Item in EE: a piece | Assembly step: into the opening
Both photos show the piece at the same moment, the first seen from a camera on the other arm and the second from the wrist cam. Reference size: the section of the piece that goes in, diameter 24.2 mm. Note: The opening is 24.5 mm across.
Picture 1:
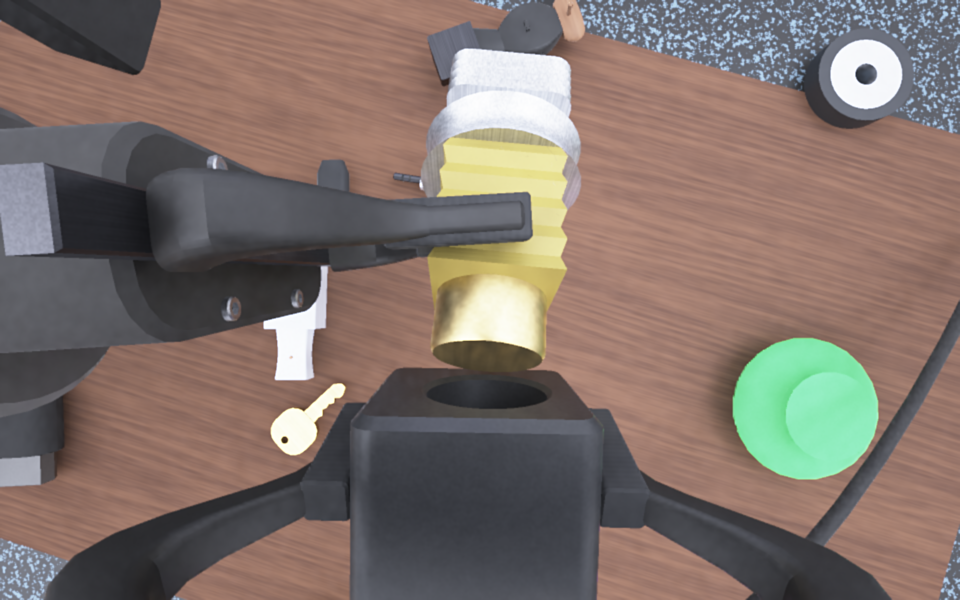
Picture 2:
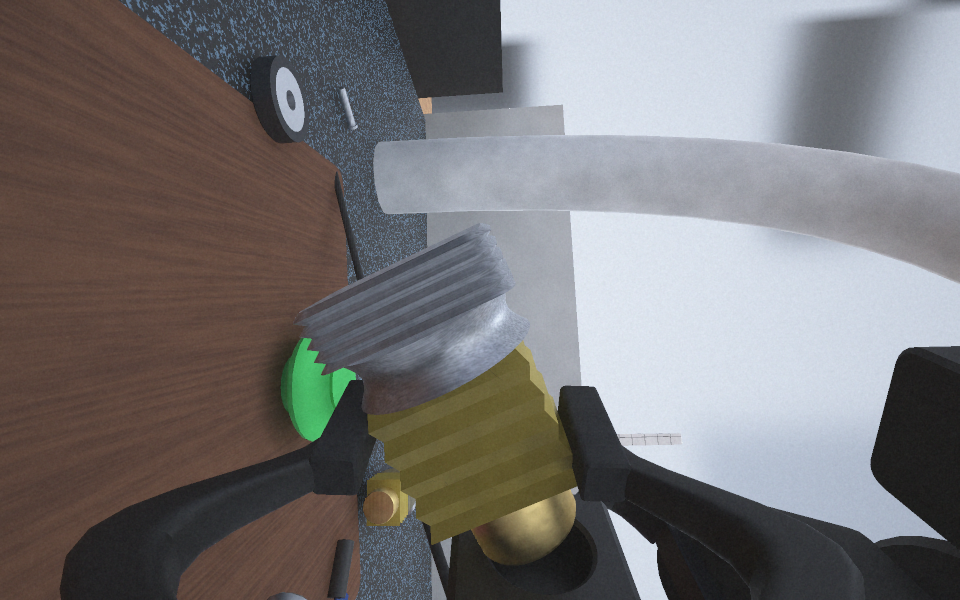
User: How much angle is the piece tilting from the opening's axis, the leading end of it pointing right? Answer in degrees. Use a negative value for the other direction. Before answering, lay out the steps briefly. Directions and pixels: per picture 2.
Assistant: Leading end at (528, 523)
50 mm back along its center line: (432, 335)
If it were straight, that would be at (543, 318)
The difference has a component of 109.8 px left
At about 4.79 px/mm, that's 109.8 / 4.79 = 22.9 mm
Its rear end leans asin(22.9 / 50) = 27° that way, so its leading end points right
Answer: 27
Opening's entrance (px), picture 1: (486, 389)
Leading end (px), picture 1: (487, 357)
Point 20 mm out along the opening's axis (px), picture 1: (489, 291)
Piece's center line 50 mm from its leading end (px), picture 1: (501, 167)
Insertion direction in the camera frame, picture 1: [-0.02, 1.00, 0.06]
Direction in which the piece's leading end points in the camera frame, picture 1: [-0.08, 0.91, -0.40]
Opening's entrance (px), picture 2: (540, 544)
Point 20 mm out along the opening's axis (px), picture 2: (546, 471)
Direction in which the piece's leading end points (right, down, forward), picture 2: [0.43, 0.89, 0.18]
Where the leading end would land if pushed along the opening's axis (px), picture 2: (527, 543)
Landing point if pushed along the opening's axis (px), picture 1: (486, 385)
